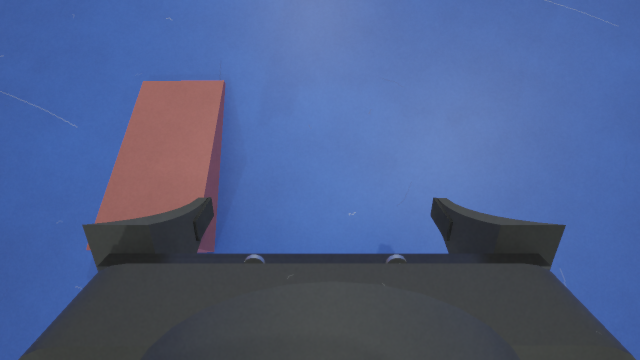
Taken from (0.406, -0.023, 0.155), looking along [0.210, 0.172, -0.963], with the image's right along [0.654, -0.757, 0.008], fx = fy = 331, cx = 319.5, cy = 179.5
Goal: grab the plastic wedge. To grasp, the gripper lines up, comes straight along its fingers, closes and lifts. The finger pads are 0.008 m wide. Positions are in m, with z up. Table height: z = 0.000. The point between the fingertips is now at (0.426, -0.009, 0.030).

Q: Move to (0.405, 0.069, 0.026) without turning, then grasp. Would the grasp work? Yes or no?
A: No

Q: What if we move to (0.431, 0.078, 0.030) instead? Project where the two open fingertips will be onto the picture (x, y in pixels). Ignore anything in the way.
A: (80, 69) and (275, 70)

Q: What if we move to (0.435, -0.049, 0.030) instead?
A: (308, 259) and (535, 259)

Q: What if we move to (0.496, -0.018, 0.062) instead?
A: (356, 46) and (610, 48)

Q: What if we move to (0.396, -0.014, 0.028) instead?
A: (165, 277) and (394, 277)

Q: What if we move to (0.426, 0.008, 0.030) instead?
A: (183, 179) and (397, 180)
